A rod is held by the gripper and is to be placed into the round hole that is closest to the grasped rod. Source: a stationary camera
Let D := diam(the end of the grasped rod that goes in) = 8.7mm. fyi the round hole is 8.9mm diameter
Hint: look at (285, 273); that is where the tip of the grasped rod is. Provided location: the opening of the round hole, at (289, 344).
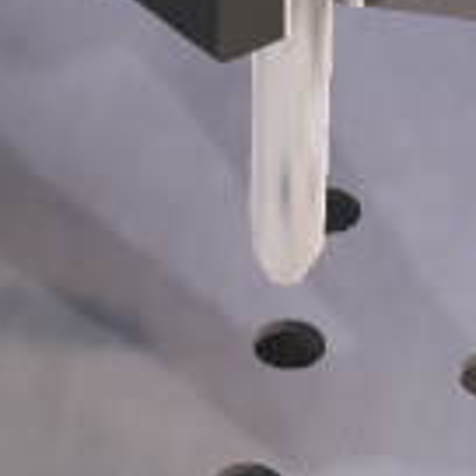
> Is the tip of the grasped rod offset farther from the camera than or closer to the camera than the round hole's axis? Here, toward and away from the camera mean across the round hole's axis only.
Closer
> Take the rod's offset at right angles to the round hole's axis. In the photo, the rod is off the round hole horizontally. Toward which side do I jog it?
The right side
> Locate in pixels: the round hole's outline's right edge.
(325, 345)
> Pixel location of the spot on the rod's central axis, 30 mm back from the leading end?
(291, 77)
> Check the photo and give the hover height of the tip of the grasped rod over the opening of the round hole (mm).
14.9 mm
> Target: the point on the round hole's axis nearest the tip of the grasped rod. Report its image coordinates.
(292, 252)
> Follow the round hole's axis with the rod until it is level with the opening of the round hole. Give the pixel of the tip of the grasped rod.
(282, 366)
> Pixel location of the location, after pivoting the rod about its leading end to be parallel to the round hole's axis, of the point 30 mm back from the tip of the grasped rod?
(293, 74)
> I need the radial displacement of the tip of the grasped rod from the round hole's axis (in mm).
3.9 mm
